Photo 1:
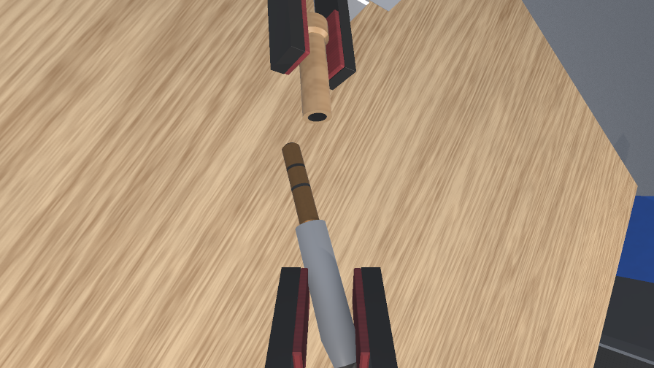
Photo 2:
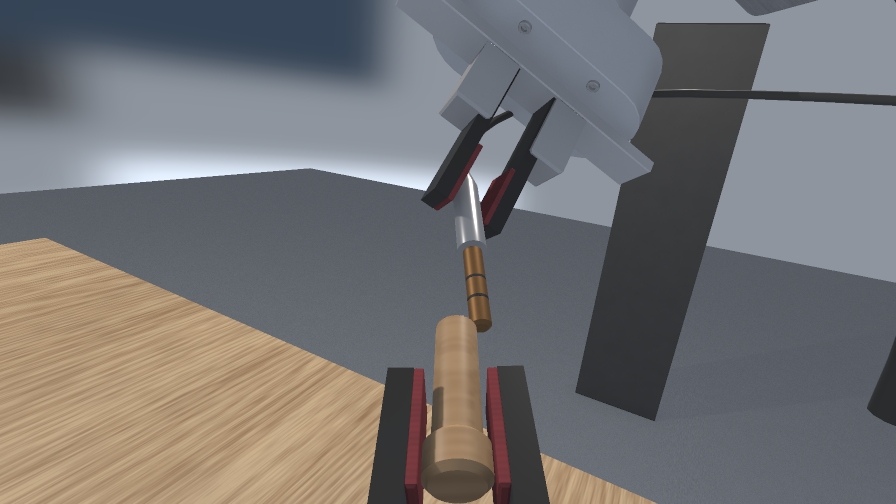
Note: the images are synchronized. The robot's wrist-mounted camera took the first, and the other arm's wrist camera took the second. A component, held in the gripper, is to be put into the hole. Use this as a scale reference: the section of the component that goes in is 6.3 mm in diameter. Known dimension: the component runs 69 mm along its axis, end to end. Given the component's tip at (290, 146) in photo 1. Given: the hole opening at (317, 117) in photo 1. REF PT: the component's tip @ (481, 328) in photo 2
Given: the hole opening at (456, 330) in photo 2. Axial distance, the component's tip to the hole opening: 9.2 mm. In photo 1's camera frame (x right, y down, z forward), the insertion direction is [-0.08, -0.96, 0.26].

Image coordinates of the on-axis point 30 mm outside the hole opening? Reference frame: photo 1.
(323, 200)
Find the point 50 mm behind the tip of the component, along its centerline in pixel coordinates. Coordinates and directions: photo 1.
(326, 290)
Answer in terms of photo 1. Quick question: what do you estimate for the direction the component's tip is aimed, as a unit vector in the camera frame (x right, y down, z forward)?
[-0.26, -0.88, 0.41]
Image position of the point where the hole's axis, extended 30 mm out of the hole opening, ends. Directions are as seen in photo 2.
(455, 263)
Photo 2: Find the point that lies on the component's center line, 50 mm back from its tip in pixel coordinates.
(467, 210)
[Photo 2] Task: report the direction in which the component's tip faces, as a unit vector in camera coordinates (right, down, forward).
[0.05, 0.73, -0.69]
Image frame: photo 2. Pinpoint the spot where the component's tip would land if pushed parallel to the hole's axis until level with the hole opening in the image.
(483, 352)
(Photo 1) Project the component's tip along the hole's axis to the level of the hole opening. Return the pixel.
(288, 122)
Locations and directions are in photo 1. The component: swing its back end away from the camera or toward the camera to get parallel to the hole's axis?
Away
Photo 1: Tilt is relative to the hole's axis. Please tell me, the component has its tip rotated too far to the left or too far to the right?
Too far to the left.
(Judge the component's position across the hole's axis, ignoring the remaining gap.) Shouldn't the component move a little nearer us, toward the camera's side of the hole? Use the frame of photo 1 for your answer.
Yes
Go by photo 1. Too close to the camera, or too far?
Too far.
